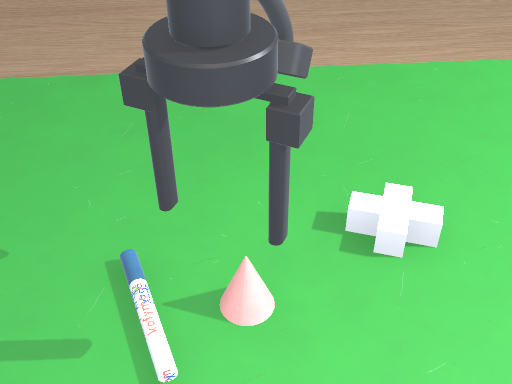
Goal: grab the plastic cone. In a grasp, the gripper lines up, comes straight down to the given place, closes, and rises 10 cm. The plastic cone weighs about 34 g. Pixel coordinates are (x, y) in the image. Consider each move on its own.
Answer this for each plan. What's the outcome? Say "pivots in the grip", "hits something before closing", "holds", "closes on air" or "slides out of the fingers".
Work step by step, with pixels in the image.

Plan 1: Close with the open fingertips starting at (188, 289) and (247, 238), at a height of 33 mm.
Way in: clear.
Between the pads: nothing. They close 10 mm to the side of it.
Answer: closes on air

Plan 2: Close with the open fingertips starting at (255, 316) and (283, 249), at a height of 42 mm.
Way in: clear.
Between the pads: nothing. They close 6 mm to the side of it.
Answer: closes on air
